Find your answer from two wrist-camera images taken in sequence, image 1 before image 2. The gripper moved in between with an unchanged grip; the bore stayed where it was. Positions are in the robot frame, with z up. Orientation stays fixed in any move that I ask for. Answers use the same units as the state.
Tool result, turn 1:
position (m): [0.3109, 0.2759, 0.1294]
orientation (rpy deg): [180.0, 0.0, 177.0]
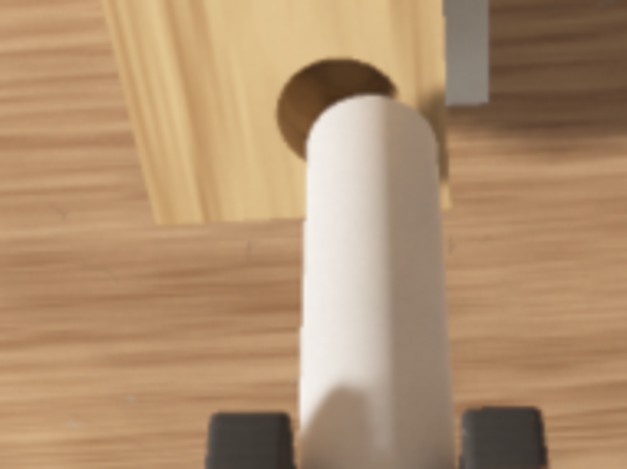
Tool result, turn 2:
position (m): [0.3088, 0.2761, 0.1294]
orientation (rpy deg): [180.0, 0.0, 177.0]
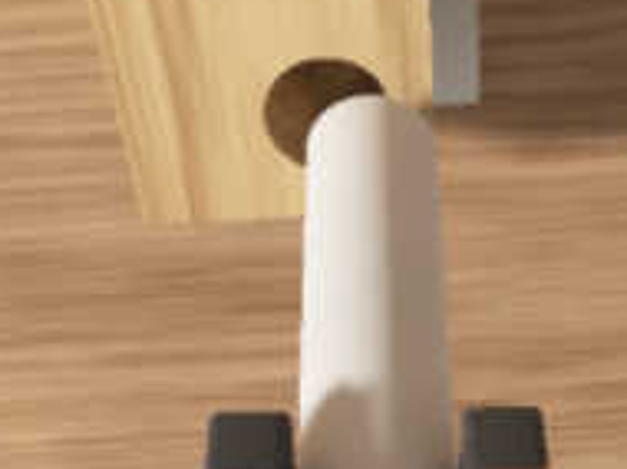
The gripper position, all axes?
[0.3088, 0.2761, 0.1294]
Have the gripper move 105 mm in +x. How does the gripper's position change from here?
[0.1050, 0.0000, 0.0000]
